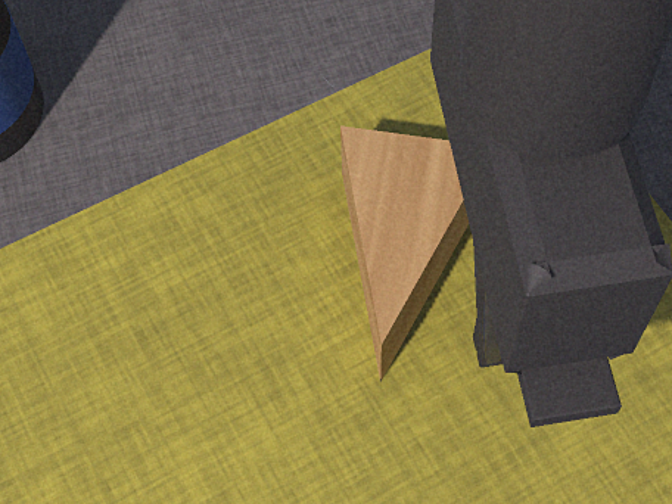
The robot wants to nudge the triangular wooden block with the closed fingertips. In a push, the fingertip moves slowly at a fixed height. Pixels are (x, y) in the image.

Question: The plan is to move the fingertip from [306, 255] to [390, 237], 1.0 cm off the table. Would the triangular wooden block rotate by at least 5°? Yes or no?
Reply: No
